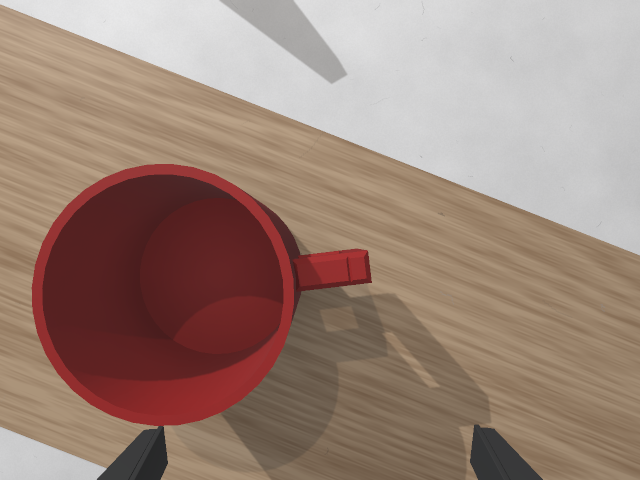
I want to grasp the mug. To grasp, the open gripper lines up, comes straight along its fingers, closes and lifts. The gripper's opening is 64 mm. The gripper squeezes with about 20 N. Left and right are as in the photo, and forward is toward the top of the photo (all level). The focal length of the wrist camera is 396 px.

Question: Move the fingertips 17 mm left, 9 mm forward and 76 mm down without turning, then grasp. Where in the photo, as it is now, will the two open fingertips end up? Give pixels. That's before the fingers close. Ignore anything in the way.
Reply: (198, 323) and (357, 323)

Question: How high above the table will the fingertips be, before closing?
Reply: 48 mm

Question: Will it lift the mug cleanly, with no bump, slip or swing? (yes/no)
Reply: yes

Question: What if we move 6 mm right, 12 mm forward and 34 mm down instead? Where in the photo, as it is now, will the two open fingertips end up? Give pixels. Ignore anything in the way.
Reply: (229, 344) and (445, 343)

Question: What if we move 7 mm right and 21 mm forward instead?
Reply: (200, 343) and (505, 342)

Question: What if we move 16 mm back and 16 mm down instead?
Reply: (191, 473) and (446, 472)
